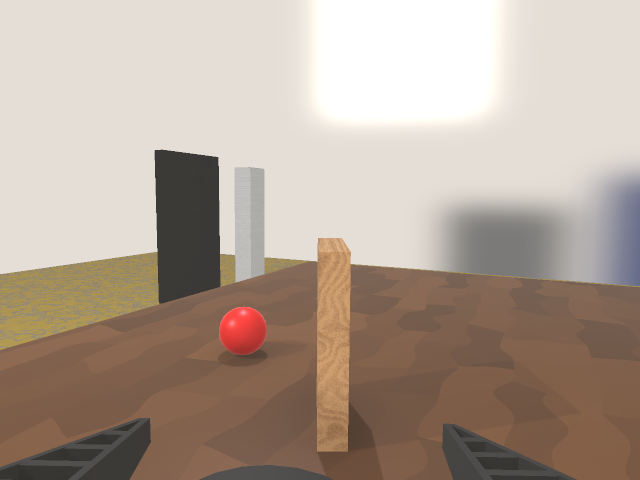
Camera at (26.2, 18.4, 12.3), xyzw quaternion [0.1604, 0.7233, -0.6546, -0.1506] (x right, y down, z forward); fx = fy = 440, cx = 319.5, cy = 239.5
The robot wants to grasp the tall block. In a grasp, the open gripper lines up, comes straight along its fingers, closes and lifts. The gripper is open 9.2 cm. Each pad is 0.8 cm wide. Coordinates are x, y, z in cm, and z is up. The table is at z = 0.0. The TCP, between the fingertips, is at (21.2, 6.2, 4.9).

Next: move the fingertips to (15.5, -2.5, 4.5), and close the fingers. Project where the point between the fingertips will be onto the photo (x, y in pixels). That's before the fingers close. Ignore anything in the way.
(331, 339)

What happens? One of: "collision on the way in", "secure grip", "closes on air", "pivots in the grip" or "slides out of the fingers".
secure grip

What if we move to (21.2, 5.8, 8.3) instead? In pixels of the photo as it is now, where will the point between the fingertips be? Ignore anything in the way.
(290, 323)

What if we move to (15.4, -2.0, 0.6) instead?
(336, 412)

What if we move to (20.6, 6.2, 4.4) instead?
(311, 443)

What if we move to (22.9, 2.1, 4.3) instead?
(213, 406)

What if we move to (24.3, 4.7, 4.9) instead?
(185, 431)
